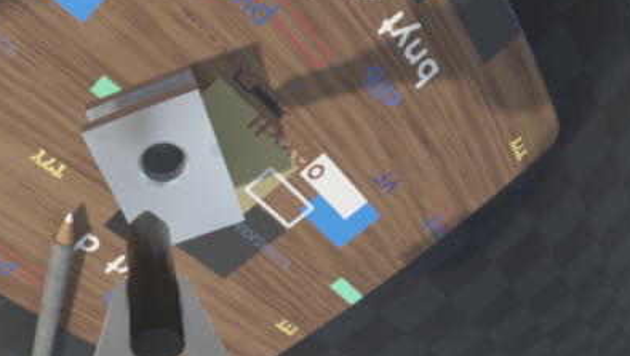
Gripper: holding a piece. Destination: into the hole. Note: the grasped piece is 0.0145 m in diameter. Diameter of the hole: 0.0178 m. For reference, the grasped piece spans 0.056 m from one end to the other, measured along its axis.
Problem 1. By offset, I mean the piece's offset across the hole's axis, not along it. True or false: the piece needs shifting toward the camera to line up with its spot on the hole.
True
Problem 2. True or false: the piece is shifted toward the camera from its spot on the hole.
False
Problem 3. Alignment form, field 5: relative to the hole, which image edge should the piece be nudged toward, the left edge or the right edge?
Right edge
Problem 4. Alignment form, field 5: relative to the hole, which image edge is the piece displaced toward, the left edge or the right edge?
Left edge
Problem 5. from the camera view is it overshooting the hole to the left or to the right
to the left
